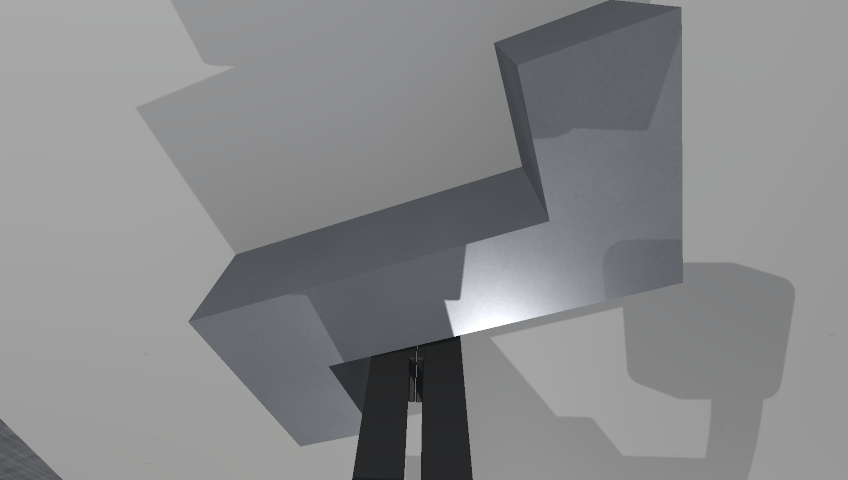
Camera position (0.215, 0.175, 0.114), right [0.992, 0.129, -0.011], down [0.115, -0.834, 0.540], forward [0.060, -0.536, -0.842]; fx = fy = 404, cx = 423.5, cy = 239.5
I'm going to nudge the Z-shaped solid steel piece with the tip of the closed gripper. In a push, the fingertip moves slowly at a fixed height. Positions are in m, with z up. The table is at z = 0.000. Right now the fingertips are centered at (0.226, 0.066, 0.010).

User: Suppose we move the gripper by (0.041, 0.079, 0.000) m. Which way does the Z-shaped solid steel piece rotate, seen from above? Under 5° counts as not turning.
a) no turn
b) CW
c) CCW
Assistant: c

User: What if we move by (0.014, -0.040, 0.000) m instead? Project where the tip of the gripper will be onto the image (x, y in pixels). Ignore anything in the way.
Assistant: (438, 408)

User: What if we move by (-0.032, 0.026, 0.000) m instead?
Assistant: (328, 273)
